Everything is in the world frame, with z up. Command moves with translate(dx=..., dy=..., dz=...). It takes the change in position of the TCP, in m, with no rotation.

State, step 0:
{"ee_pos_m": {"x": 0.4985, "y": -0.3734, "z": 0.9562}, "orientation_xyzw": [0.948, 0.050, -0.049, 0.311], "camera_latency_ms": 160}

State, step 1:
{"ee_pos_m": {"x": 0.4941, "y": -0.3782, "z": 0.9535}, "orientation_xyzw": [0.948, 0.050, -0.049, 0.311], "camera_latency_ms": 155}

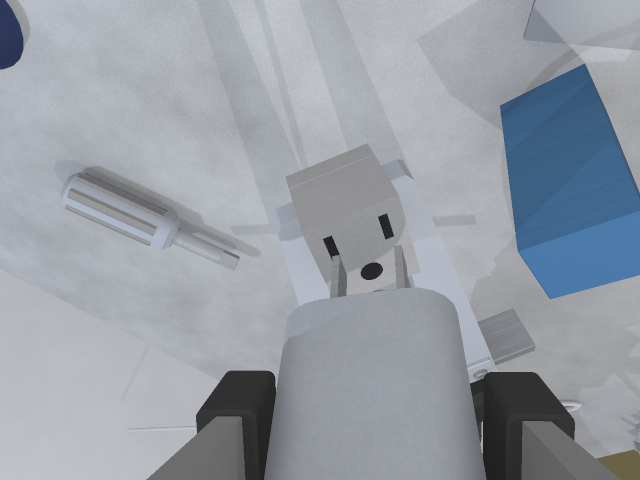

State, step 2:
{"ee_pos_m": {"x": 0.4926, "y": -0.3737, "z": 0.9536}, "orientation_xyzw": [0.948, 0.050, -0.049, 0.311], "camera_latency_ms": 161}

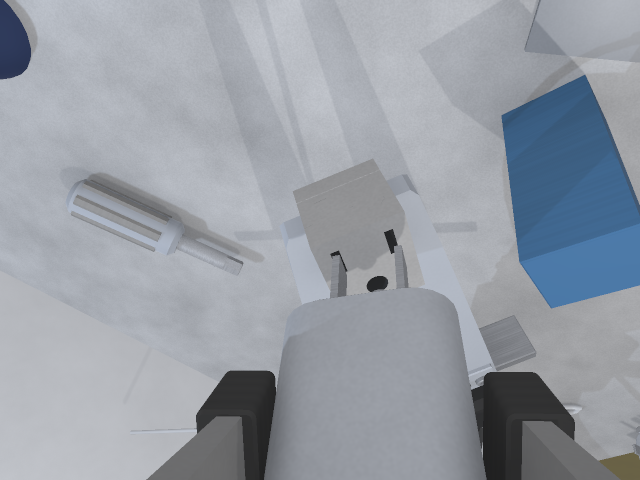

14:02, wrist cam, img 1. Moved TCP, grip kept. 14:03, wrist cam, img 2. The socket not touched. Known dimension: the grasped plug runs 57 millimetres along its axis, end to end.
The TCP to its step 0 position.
translate(dx=0.0059, dy=0.0003, dz=0.0026)
